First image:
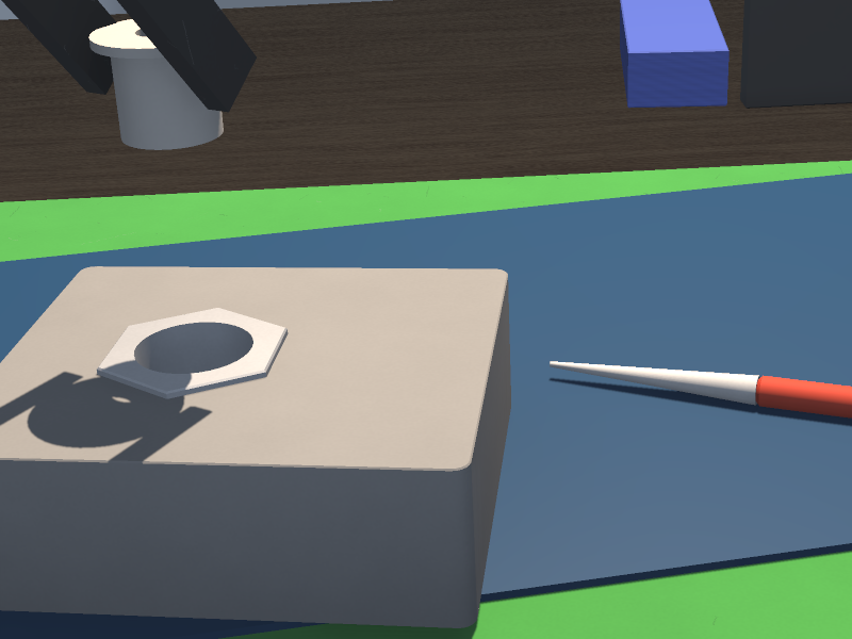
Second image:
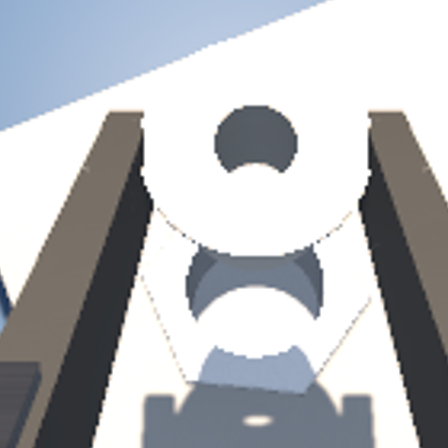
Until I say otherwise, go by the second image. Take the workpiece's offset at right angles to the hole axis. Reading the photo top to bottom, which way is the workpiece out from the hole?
Toward the top
